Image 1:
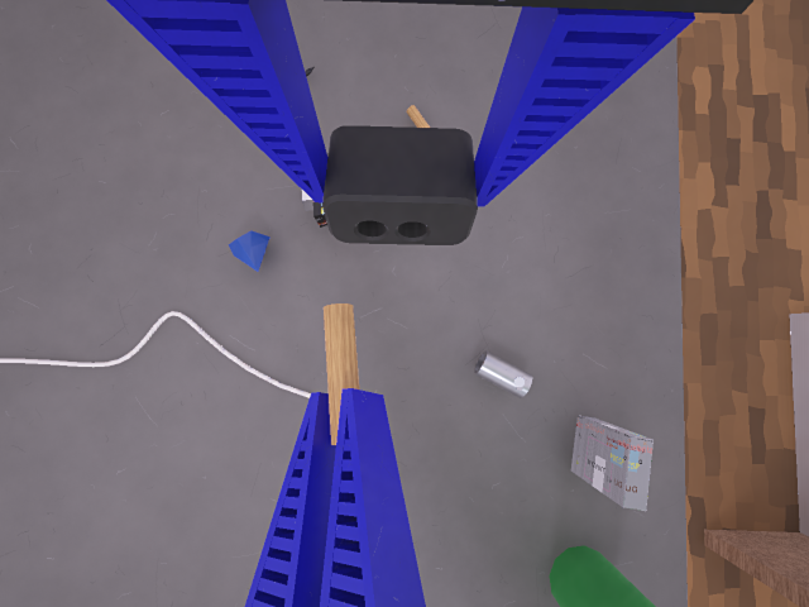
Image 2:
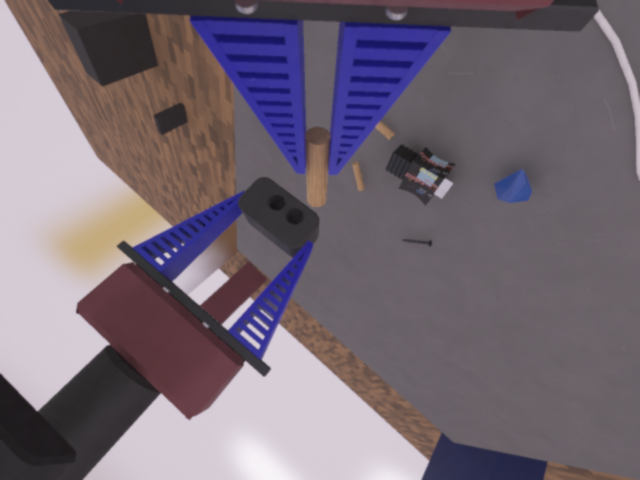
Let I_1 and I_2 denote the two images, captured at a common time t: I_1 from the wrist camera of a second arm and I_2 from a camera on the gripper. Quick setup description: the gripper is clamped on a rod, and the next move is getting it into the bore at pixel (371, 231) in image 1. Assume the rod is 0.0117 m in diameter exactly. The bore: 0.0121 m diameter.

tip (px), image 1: (338, 307)
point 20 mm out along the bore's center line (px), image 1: (368, 275)
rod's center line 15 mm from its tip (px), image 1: (340, 344)
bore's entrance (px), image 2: (294, 215)
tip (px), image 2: (316, 199)
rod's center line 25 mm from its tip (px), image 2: (317, 172)
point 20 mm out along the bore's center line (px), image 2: (293, 204)
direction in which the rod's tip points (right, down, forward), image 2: [-0.02, 0.46, 0.89]
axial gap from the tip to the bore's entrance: 29.8 mm
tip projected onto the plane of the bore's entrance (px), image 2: (316, 216)
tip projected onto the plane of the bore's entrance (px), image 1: (343, 242)
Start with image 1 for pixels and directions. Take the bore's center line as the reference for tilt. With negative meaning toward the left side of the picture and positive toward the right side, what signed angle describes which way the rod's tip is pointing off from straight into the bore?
-8°
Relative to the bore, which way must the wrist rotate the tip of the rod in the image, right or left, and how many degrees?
Right, 8 degrees
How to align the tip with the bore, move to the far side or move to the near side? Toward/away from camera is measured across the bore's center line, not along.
near side
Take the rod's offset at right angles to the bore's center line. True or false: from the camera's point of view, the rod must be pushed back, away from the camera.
False
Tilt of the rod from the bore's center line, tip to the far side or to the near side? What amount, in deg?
near side, 8 degrees
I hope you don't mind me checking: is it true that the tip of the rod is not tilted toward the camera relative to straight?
No
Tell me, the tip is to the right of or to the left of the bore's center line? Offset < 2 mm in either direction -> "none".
left
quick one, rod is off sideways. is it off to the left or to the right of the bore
to the left
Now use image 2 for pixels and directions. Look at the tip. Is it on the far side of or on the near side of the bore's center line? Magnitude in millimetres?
near side, 1.7 mm
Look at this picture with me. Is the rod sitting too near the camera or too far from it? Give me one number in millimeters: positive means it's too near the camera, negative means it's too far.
+1.7 mm
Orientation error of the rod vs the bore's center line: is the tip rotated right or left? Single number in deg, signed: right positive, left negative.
-1
